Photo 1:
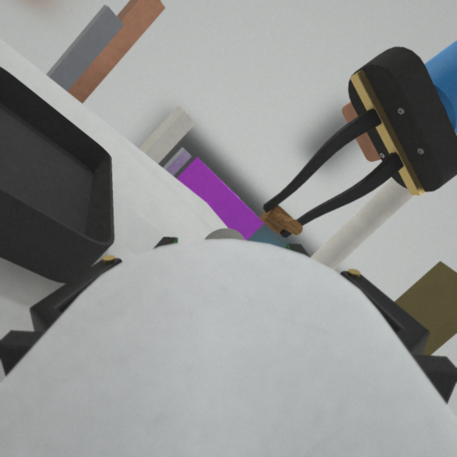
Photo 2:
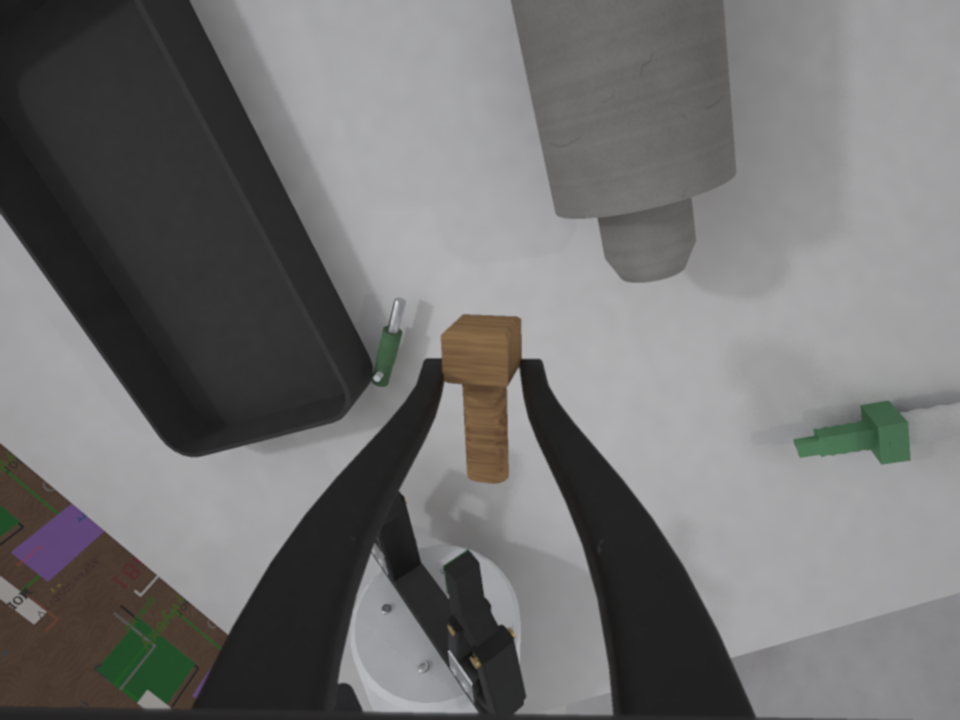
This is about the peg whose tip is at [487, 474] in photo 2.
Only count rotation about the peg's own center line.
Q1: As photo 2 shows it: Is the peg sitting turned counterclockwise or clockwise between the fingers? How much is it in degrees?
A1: 15 degrees clockwise
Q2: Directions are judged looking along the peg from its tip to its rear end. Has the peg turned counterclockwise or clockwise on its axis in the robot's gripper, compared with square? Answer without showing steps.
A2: Counterclockwise
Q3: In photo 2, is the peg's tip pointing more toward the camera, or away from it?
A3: Away
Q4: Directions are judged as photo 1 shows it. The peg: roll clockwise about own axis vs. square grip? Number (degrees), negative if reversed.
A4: -15
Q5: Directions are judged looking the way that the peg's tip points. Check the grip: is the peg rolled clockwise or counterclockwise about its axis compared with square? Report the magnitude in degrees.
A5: 15 degrees clockwise
